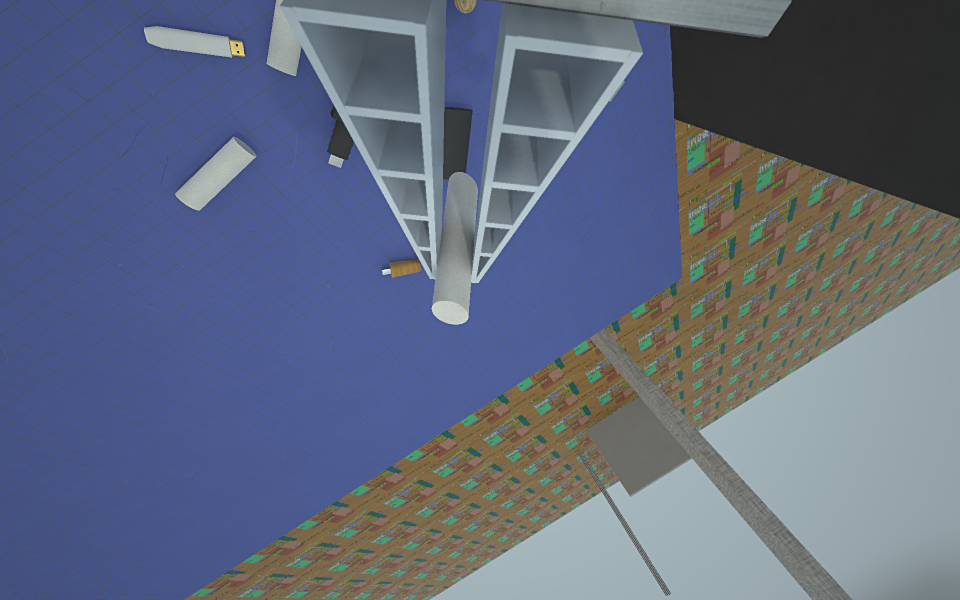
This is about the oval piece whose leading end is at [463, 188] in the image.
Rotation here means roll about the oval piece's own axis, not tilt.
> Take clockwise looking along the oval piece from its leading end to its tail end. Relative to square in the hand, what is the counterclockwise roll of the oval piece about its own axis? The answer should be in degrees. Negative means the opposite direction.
-18
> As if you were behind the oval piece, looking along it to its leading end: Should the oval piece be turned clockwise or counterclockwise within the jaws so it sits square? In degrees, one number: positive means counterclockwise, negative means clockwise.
-18
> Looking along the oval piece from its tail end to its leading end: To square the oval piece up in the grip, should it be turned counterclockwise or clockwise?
clockwise
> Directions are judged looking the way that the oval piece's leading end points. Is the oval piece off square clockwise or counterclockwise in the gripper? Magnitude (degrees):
18° counterclockwise
